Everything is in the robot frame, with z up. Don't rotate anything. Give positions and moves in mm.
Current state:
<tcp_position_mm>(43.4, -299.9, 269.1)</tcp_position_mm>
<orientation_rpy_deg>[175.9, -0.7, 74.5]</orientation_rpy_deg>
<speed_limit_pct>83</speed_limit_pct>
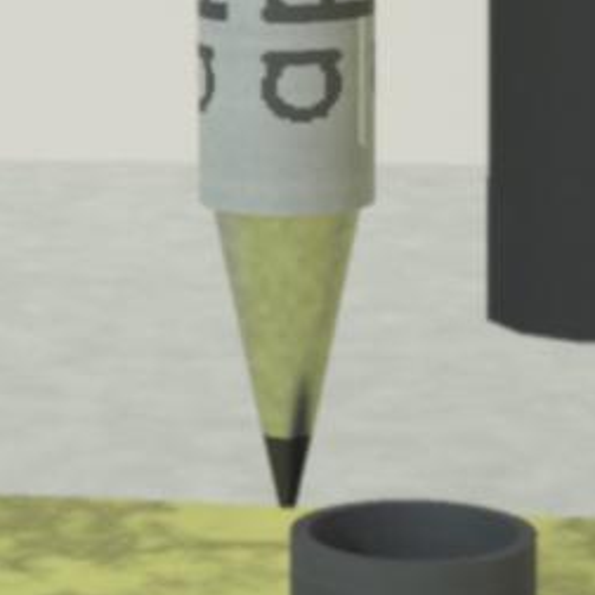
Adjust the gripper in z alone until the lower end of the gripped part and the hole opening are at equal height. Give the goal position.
(43.4, -299.9, 268.9)
